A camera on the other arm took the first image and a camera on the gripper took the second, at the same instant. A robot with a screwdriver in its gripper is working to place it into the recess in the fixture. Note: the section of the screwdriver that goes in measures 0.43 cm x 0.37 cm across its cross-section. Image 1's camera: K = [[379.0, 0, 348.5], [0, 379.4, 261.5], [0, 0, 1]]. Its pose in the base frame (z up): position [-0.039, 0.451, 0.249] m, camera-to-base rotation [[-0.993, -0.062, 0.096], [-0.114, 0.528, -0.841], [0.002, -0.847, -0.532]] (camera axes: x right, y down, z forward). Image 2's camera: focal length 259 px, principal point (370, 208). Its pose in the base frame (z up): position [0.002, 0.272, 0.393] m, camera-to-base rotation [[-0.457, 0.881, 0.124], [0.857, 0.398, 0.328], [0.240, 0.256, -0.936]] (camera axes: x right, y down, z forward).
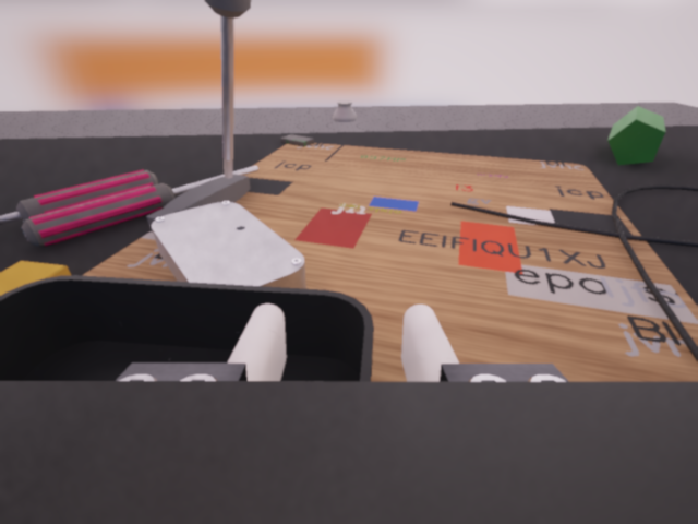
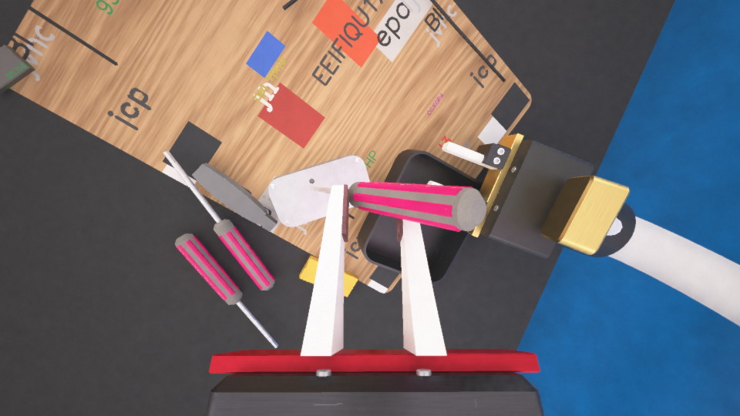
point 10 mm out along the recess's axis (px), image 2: (312, 182)
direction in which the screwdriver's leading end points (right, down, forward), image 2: [-0.57, -0.11, 0.81]
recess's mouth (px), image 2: (311, 181)
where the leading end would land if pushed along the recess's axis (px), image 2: (310, 182)
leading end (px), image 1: (228, 176)

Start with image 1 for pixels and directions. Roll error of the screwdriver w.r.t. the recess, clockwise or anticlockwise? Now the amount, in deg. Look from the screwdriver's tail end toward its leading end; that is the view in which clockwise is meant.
Unclear from this view: somewhere between 6 degrees clockwise and 40 degrees anticlockwise. A closer look or another angle would help.

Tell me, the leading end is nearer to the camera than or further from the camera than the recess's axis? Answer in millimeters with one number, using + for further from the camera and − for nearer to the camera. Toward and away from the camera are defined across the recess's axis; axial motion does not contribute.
1.1

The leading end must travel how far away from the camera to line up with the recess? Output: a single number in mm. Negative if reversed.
-1.1

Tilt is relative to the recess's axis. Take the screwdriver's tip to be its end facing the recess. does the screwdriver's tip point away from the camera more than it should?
yes

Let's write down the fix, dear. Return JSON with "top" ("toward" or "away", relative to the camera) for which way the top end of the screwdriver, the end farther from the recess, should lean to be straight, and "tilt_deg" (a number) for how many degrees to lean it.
{"top": "away", "tilt_deg": 21}
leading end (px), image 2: (311, 188)

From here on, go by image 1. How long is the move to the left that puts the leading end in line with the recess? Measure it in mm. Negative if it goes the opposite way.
-1.5

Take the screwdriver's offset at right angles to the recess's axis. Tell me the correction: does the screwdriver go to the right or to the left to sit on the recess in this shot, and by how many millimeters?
To the right, 1.5 millimeters
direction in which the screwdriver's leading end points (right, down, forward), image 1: [-0.23, 0.63, 0.74]
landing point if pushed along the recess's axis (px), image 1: (237, 227)
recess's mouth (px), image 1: (240, 228)
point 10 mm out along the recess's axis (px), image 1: (237, 209)
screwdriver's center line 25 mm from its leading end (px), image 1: (228, 126)

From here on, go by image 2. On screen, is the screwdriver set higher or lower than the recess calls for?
lower

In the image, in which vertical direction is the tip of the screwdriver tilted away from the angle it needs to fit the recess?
Down

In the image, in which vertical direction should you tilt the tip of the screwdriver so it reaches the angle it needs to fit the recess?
Up
